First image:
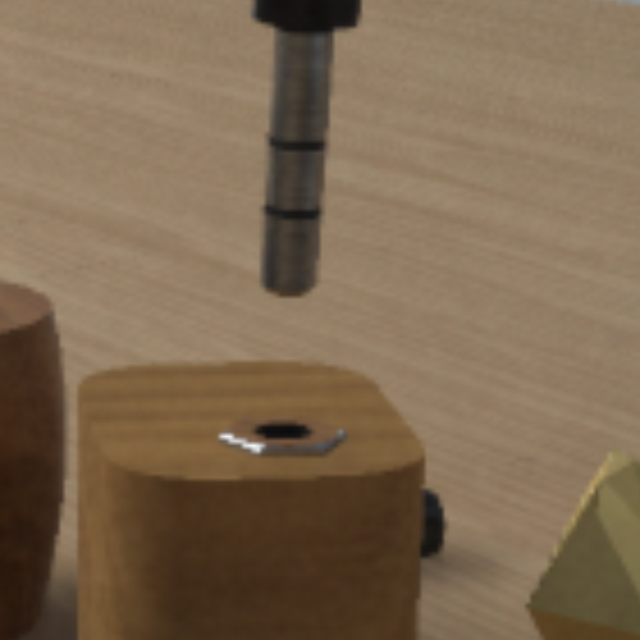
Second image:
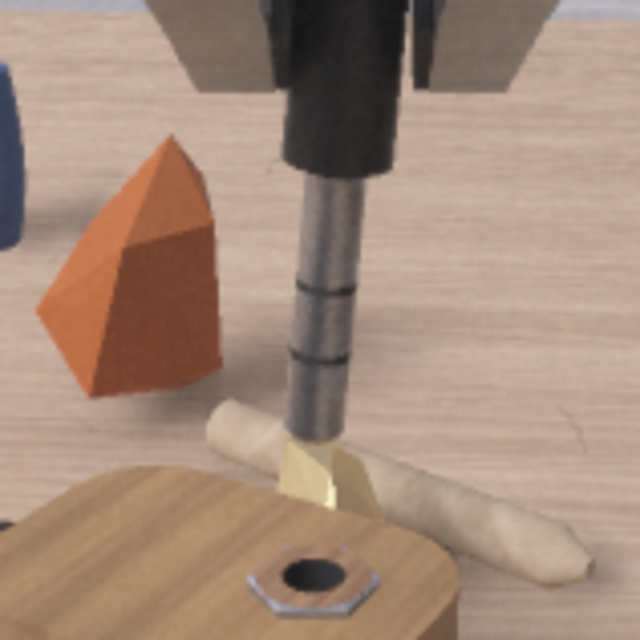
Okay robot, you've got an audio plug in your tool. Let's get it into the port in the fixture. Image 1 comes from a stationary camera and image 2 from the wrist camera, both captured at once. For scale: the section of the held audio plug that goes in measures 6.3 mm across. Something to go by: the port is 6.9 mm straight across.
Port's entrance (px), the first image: (283, 431)
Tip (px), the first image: (287, 291)
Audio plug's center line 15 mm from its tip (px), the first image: (296, 157)
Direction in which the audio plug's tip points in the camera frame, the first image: [-0.04, 0.92, 0.40]
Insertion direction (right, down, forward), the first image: [0.00, 0.95, 0.32]
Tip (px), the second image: (313, 434)
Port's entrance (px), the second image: (313, 575)
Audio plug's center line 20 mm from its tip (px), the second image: (329, 253)
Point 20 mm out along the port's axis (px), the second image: (313, 399)
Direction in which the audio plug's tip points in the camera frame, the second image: [-0.09, 0.98, 0.19]
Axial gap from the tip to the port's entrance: 1.60 cm
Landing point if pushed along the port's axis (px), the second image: (314, 575)
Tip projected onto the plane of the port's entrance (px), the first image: (284, 431)

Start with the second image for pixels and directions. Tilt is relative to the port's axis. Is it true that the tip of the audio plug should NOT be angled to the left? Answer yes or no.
yes

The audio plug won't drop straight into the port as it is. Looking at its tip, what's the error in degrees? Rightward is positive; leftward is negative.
-4.9°

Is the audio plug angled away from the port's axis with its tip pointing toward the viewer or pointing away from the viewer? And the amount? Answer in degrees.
1.1° away
